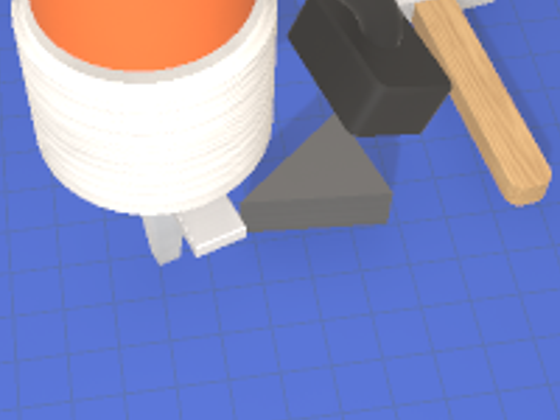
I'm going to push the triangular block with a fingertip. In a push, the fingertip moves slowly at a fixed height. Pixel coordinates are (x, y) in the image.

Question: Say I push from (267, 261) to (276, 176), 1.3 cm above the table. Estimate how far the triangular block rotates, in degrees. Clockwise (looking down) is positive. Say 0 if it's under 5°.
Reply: 40
